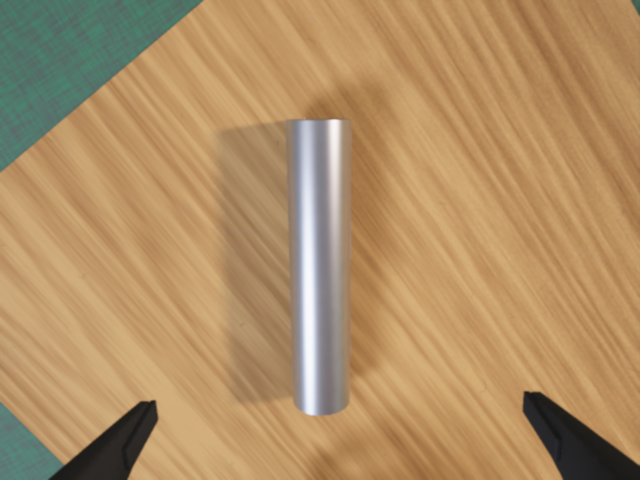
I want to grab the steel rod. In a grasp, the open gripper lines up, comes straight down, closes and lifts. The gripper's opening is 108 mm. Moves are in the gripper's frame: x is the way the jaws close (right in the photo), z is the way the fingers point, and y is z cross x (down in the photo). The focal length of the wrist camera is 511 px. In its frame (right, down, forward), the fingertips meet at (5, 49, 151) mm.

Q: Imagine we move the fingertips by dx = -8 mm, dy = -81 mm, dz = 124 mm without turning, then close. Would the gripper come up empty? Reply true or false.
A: true

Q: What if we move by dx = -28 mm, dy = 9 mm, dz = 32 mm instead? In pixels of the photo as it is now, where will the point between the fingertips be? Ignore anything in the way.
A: (260, 378)

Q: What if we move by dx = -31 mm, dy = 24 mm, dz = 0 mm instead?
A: (239, 477)
